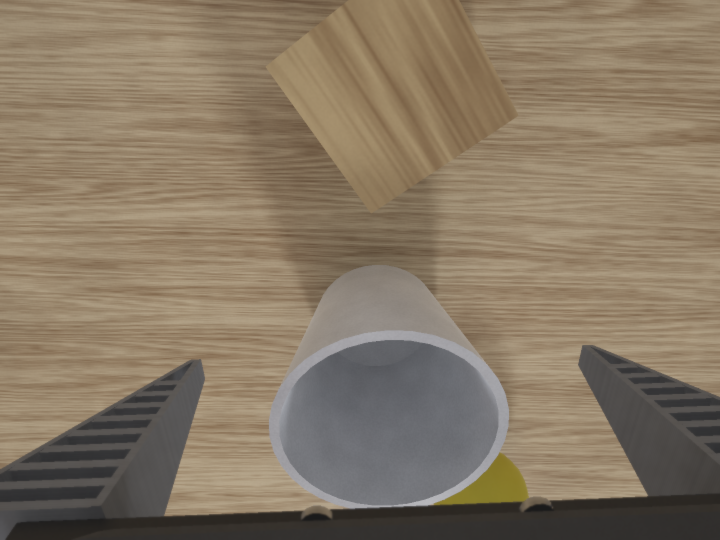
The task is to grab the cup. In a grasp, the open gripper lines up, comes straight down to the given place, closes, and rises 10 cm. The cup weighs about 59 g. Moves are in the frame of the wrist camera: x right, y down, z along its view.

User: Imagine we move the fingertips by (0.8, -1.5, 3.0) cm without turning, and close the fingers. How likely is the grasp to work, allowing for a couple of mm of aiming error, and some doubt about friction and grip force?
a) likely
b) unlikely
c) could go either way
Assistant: b

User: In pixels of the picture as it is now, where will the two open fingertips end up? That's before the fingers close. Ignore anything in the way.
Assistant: (256, 306) and (564, 295)

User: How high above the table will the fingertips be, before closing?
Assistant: 5.5 cm

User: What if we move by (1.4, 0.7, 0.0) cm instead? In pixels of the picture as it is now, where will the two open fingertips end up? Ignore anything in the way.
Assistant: (254, 393) and (630, 379)

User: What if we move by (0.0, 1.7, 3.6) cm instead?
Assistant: (237, 395) and (533, 384)
